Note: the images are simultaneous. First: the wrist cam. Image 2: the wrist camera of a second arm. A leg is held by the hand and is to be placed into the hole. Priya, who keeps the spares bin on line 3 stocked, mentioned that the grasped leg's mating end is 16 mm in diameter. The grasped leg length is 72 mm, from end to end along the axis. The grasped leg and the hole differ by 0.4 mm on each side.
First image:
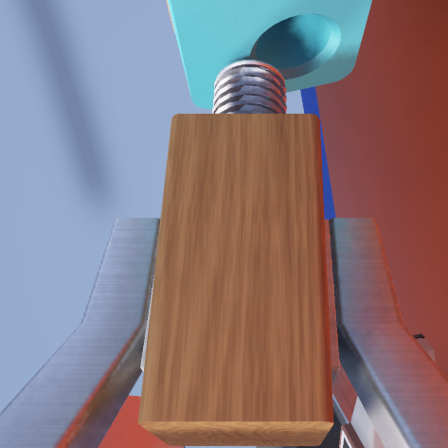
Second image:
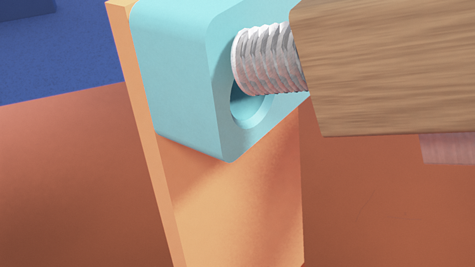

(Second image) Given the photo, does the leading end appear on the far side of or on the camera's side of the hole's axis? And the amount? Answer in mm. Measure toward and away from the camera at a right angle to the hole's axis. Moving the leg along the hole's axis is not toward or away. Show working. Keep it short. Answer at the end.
The second image: leading end at (248, 62), hole at (254, 90)
The first image: leading end at (250, 85), hole at (295, 49)
Let g be the gap along the axis, d the offset away from the second image's camera, and s the offset downward in the second image
s ≈ -6.1 mm
In the second image it looks -3.1 mm out along the axis: 0.84 g + 0.54 d + 0.02 s = -3.1
In the first image it looks 3.4 mm out along the axis: 0.8 g - 0.38 d + 0.46 s = 3.4
Solving: g = 3.0 mm, d = -10.1 mm
Answer: camera's side, 10.1 mm
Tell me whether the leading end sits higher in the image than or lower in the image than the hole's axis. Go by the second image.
higher
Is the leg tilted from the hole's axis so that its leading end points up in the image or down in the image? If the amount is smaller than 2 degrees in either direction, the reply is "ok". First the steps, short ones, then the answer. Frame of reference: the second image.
Leading end at (248, 62)
30 mm back along its center line: (376, 46)
If it were straight, that would be at (370, 93)
The difference has a component of 47.5 px up in the image
At about 5.17 px/mm, that's 47.5 / 5.17 = 9.2 mm
Its rear end leans asin(9.2 / 30) = 18° that way, so its leading end points down in the image
Answer: down
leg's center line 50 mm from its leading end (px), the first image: (244, 299)
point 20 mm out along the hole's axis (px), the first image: (322, 128)
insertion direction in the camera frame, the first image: [-0.26, -0.91, 0.33]
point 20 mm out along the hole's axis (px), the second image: (325, 110)
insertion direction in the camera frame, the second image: [-0.79, -0.28, 0.55]
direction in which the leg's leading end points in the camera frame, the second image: [-0.82, 0.03, 0.57]
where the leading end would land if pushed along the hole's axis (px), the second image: (238, 59)
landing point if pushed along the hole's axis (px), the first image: (247, 74)
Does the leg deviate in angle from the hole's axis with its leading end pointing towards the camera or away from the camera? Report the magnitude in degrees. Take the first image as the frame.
away, 13 degrees
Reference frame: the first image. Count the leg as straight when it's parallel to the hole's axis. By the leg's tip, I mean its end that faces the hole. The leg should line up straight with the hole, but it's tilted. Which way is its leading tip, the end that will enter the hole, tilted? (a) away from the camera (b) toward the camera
a
